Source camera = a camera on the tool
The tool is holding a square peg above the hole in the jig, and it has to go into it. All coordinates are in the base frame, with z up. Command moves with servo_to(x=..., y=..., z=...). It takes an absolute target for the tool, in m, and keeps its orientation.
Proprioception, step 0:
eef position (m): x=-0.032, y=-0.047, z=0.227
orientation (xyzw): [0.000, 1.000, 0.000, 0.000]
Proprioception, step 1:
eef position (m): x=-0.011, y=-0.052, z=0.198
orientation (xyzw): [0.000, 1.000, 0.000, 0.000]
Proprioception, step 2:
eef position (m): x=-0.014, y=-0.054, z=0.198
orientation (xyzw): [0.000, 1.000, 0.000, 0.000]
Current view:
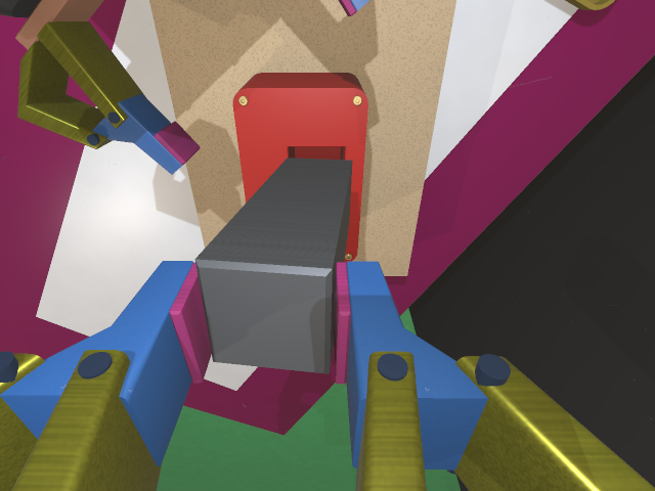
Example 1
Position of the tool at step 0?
x=-0.032, y=-0.047, z=0.227
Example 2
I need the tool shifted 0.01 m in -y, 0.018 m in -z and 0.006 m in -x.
servo_to(x=-0.020, y=-0.064, z=0.180)
